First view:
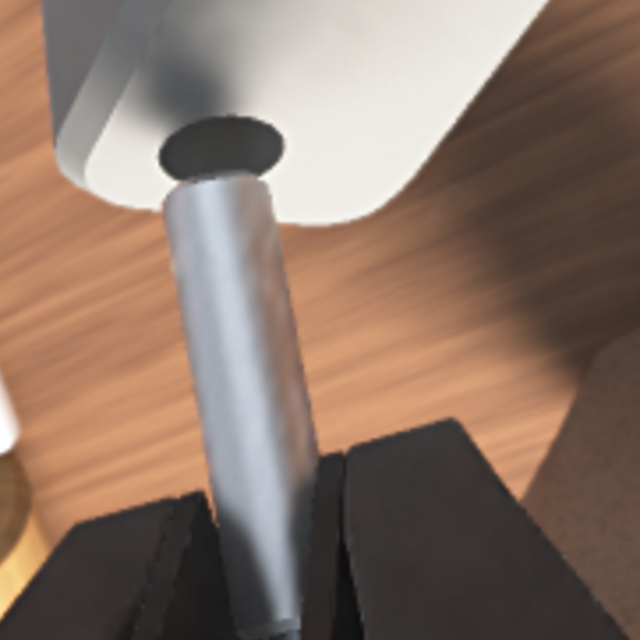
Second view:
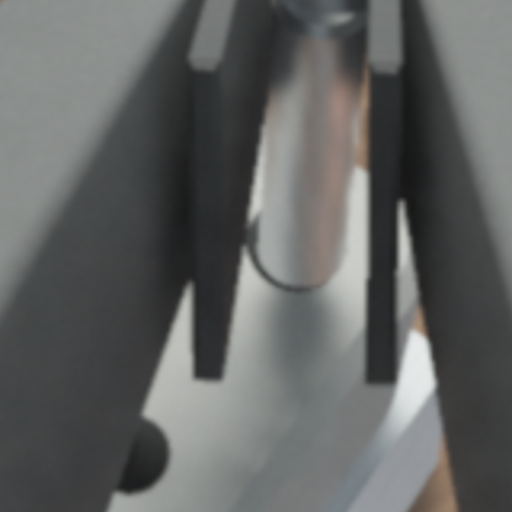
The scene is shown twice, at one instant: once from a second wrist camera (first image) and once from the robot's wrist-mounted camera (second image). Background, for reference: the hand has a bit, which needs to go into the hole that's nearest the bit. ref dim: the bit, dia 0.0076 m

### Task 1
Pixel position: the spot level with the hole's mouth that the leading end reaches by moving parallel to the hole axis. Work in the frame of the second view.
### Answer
[299, 276]
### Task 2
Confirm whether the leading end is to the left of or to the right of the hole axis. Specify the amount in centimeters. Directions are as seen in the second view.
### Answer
Right, 0.05 cm
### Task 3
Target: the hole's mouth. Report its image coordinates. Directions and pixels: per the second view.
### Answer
[296, 242]
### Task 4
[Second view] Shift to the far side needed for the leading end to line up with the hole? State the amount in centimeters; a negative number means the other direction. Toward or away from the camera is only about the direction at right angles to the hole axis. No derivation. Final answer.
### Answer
0.31
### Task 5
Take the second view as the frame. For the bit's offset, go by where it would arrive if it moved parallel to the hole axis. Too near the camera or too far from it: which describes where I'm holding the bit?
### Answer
Too near the camera.
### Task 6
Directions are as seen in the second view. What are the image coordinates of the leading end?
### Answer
[301, 255]
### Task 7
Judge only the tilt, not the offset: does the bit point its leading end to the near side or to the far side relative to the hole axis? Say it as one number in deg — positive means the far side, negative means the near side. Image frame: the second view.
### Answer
-15
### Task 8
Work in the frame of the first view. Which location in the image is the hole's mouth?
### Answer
[221, 152]
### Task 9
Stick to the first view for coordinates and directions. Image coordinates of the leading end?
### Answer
[213, 186]
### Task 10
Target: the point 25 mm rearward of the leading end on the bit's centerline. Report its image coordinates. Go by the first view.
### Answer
[278, 545]
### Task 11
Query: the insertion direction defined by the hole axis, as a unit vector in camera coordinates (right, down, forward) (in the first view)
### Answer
[-0.13, -0.88, 0.46]
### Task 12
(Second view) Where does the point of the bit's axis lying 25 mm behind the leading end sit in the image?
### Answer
[318, 51]
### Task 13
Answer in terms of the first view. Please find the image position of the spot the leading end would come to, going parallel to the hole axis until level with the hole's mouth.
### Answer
[206, 130]
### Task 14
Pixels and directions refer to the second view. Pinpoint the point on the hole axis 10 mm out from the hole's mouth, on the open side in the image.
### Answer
[301, 194]
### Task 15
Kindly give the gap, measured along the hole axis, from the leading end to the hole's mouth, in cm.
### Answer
0.46 cm
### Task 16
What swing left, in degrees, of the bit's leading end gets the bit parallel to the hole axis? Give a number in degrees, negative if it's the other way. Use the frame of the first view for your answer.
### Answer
-2
